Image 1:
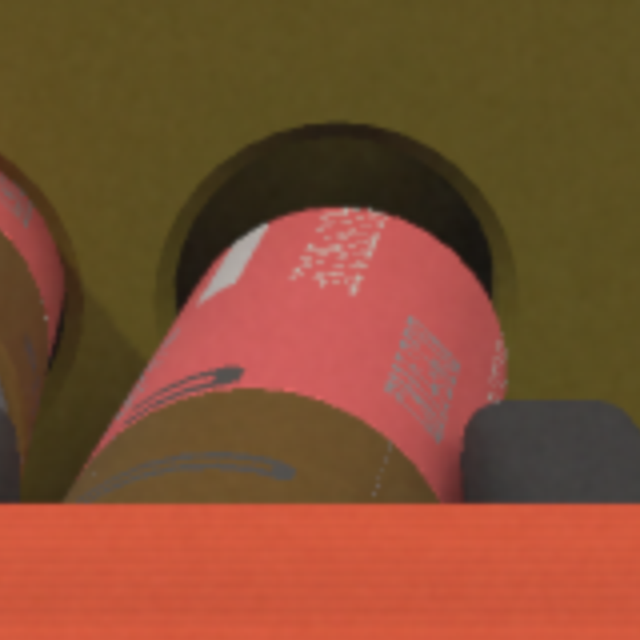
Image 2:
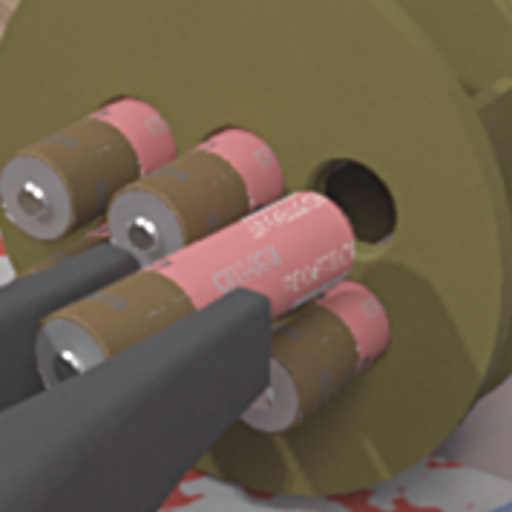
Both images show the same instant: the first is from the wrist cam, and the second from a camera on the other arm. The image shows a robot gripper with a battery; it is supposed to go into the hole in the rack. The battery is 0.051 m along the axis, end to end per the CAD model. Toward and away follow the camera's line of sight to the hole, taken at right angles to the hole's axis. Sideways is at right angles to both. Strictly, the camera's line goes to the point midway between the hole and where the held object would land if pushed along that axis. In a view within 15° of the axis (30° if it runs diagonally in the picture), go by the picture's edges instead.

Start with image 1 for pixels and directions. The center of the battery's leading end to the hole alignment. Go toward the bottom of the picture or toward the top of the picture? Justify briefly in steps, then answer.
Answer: Tip at x=341, y=370, hole at x=336, y=303
Gap along the axis ≈ 9.6 mm
Pushed straight in, it lands at x=335, y=322
Its miss has a component of 18.9 px toward the bottom of the picture
Scale that way ≈ 21.47 px/mm
Offset = 18.9 / 21.47 = 0.9 mm
=> Up
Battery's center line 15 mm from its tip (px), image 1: x=307, y=456
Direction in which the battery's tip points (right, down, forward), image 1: [0.12, -0.28, 0.95]
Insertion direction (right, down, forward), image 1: [0.00, -0.28, 0.96]
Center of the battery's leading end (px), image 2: x=317, y=237
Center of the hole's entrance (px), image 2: x=350, y=209
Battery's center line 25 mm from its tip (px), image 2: x=204, y=297
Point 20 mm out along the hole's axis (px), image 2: x=279, y=258
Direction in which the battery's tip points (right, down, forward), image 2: [0.54, -0.37, 0.75]
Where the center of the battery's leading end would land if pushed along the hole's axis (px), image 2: x=350, y=215
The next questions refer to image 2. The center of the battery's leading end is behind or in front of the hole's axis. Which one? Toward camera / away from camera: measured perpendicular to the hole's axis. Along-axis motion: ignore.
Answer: Behind
